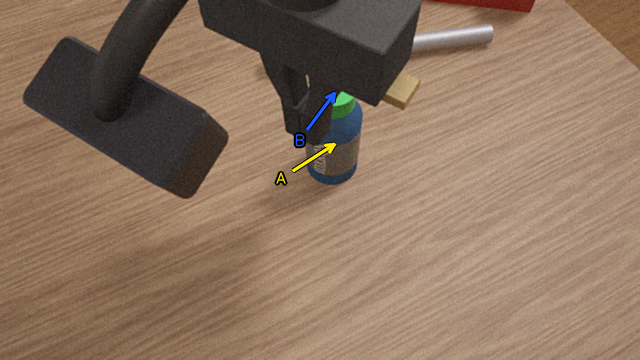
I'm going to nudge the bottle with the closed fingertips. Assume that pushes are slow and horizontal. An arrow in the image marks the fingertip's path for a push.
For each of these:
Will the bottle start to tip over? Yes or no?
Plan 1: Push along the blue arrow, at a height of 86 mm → Yes
